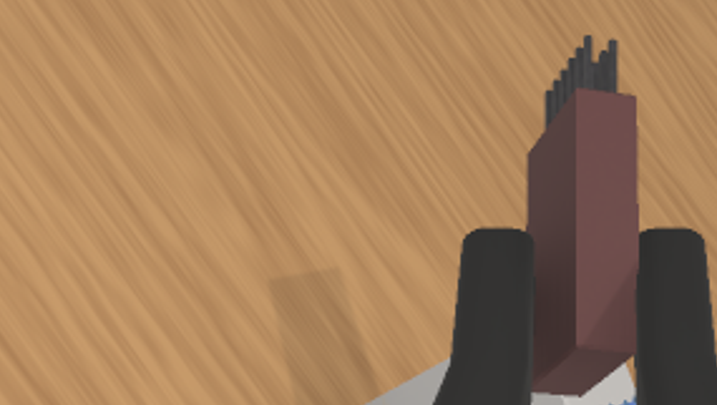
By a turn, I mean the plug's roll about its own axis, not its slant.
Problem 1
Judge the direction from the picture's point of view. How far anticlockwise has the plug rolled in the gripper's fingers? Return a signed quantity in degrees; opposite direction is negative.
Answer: -18

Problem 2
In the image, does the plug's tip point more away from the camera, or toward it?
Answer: away

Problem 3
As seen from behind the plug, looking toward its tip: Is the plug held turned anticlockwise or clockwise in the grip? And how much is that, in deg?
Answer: clockwise, 18 degrees

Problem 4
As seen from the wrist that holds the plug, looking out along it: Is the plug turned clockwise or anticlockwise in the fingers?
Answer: clockwise
